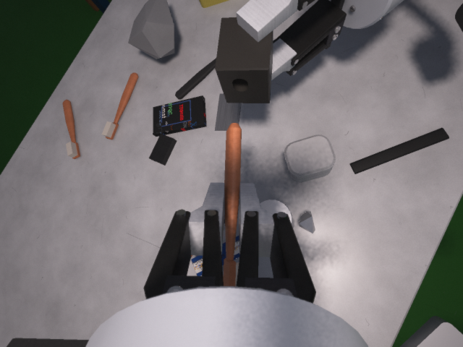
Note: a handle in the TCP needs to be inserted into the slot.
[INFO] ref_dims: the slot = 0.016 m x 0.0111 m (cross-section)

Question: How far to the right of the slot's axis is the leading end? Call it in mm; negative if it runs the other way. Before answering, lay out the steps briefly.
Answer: Leading end at (234, 125), slot at (240, 85)
Gap along the axis ≈ 34.5 mm
Pushed straight in, it lands at (238, 78)
Its miss has a component of 2.4 px to the left
Scale that way ≈ 1.41 px/mm
Offset = 2.4 / 1.41 = 1.7 mm
Answer: -1.7
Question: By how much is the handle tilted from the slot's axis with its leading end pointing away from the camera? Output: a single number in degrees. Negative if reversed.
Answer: -3
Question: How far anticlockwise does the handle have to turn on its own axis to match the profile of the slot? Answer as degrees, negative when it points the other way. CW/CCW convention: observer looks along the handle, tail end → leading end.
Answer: 28
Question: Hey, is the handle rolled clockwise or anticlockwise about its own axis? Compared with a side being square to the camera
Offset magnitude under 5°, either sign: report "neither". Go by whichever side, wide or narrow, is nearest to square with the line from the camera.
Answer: Clockwise
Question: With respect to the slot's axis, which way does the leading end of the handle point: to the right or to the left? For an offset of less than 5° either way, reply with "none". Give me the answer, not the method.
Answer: none
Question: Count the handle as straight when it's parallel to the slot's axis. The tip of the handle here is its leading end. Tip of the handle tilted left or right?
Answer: Left
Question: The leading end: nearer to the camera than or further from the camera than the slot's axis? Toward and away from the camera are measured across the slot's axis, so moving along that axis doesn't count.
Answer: Nearer
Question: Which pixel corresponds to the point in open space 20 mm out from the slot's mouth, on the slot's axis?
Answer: (237, 110)
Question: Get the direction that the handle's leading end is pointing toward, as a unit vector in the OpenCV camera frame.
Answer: [0.03, -0.99, 0.17]
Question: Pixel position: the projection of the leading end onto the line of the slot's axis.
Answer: (236, 129)
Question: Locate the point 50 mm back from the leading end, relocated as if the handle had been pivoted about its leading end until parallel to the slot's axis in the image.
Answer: (226, 200)
